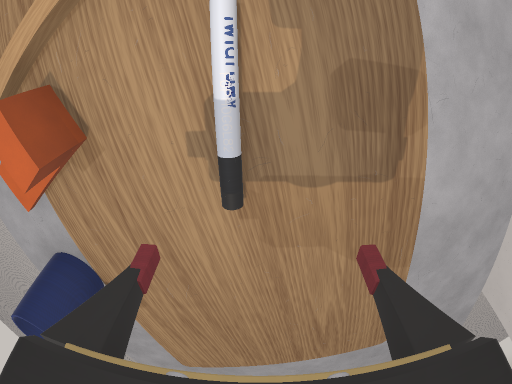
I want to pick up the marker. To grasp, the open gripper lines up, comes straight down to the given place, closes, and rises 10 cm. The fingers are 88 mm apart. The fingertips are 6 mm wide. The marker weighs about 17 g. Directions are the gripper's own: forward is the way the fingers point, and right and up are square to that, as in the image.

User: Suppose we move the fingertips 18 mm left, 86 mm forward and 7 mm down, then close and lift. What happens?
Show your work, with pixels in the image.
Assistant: Open fingertips: [175, 178] and [294, 178]
Their height above the table: 3 mm
Way in: clear.
The fingers overlap it by 13 mm from their tips.
Width at the pads: 15 mm
Once gripped, the pads press on it head-on.
Weight: about 17 g
Center of mass: [227, 110], 51 mm horizontally from the middle of where it's gripped
The pads can hold that.
Answer: It's held firmly, and lifts cleanly.
